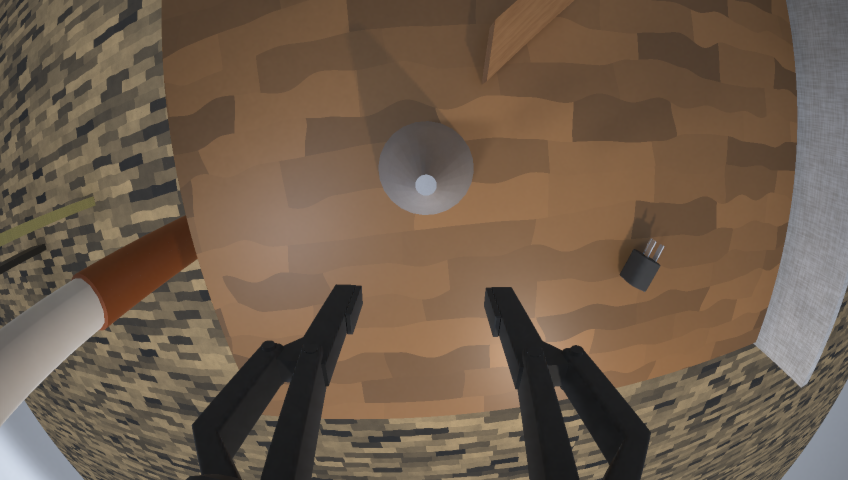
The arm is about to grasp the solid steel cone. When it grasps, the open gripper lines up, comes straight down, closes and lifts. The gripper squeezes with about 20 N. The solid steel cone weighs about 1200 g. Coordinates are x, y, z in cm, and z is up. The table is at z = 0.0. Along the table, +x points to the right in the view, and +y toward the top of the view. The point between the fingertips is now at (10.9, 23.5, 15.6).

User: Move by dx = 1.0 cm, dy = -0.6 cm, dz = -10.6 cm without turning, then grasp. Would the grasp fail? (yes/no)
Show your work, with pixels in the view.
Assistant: Open fingertips: (400, 234) and (475, 235)
Their height above the table: 5.0 cm
Way in: clear.
Between the pads: nothing. They close 1.8 cm to the side of it.
Answer: yes

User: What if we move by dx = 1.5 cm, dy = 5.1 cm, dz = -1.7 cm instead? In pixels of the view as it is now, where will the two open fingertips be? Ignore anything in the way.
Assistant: (395, 174) and (516, 178)

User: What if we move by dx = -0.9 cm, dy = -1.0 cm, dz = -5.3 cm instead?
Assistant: (363, 268) and (454, 269)
